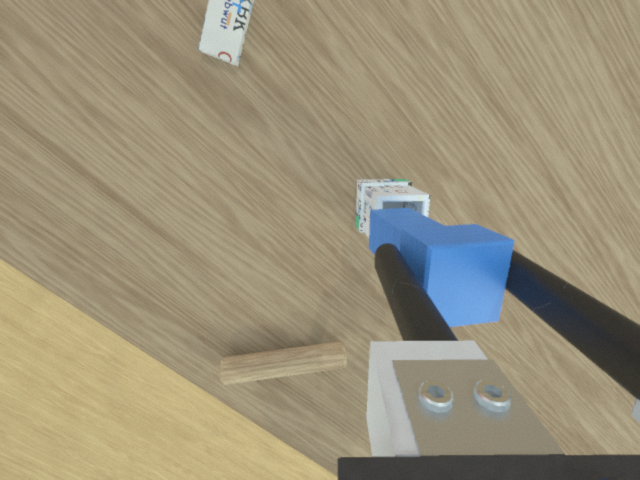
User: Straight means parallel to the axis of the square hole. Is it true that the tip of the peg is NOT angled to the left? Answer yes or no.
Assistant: no
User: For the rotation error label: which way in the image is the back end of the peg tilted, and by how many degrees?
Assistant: Right, 6°
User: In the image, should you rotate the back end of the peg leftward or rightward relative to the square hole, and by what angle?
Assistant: Leftward, 6°
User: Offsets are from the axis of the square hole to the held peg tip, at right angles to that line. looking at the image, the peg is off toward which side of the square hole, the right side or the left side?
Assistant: the left side
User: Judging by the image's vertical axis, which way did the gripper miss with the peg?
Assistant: Down
